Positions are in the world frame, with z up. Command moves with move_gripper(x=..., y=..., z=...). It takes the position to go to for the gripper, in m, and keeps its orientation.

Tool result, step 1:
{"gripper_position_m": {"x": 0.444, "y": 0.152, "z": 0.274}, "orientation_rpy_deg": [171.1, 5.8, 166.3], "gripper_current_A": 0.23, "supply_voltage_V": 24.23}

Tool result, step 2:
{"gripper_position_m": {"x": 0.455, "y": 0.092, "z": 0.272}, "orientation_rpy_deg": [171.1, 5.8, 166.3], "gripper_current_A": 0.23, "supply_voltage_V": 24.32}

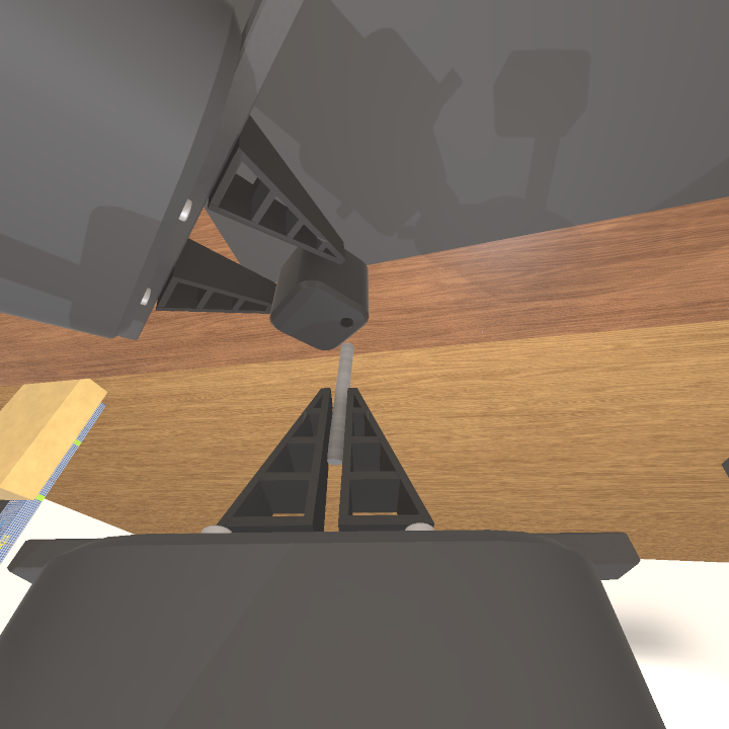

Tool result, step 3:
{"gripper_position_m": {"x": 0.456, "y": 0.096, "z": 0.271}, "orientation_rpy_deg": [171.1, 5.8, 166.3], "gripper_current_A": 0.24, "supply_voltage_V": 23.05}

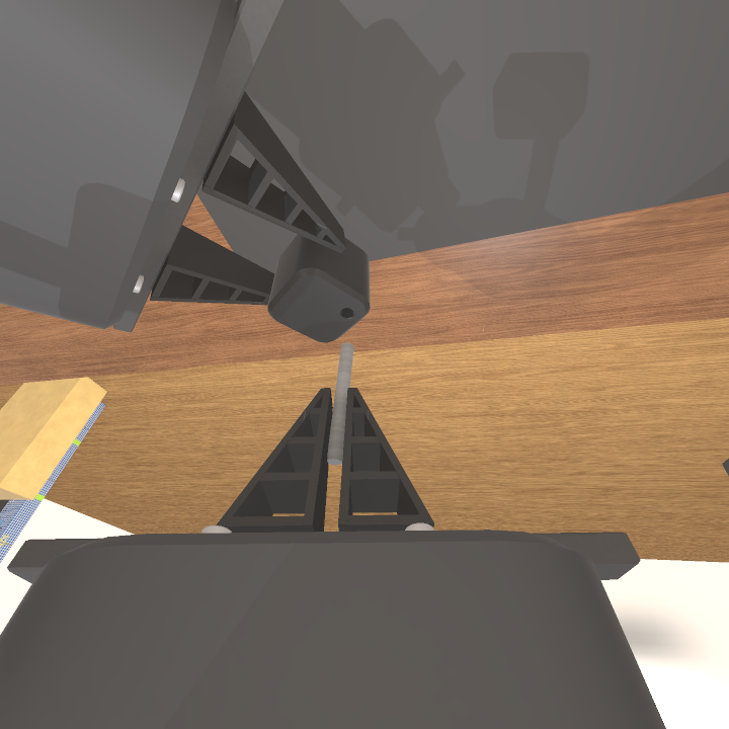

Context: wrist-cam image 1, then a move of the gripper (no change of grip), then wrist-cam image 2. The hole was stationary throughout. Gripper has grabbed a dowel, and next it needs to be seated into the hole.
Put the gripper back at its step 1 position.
move_gripper(x=0.444, y=0.152, z=0.274)
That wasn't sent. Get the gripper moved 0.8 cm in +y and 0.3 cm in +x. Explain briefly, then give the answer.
Now at {"x": 0.456, "y": 0.096, "z": 0.271}
Move by {"x": 0.003, "y": 0.008, "z": 0.000}
x: 0.456 + 0.003 = 0.459
y: 0.096 + 0.008 = 0.104
z: 0.271 + 0.000 = 0.271
Answer: move_gripper(x=0.459, y=0.104, z=0.271)
